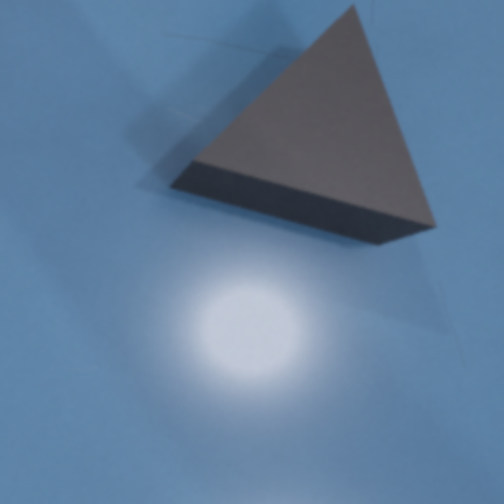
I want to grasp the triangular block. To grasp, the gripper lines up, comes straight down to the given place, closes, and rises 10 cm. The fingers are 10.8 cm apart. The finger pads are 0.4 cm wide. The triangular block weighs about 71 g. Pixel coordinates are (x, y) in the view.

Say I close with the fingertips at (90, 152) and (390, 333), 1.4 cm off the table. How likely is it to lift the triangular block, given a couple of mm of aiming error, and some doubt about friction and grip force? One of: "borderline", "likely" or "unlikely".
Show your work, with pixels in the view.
Way in: clear.
Between the pads: nothing. They close 0.6 cm to the side of it.
Answer: unlikely
